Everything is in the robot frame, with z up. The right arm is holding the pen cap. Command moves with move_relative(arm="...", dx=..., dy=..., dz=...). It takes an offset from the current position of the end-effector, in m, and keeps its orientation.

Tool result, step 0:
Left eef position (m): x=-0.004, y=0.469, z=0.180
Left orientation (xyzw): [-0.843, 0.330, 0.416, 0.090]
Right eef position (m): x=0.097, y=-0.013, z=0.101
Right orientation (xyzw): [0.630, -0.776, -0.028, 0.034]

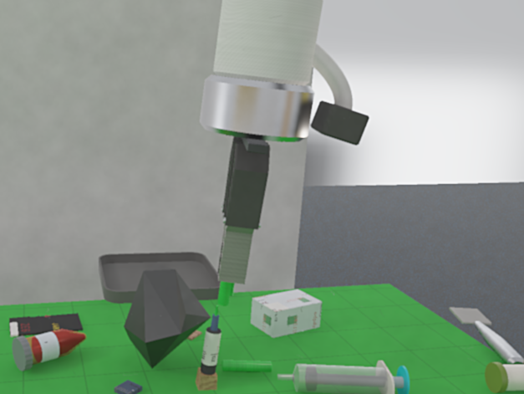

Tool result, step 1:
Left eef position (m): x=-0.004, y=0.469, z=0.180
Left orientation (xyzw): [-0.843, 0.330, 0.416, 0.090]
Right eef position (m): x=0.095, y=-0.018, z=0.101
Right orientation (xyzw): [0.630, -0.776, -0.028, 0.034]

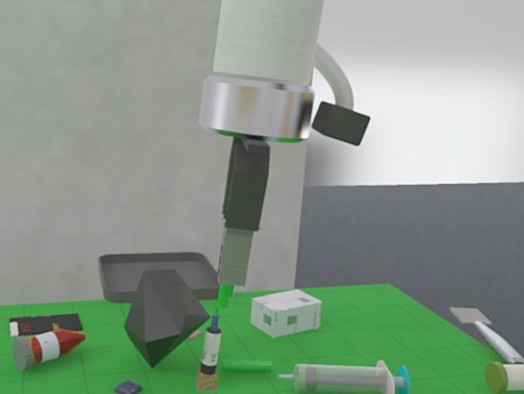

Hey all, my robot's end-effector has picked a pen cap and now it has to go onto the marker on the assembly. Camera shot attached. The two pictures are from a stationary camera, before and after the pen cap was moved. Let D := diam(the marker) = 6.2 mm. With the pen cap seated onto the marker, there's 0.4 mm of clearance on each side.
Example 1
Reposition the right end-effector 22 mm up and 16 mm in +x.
move_relative(arm="right", dx=0.016, dy=0.000, dz=0.022)

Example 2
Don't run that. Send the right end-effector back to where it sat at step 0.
move_relative(arm="right", dx=0.002, dy=0.005, dz=0.000)
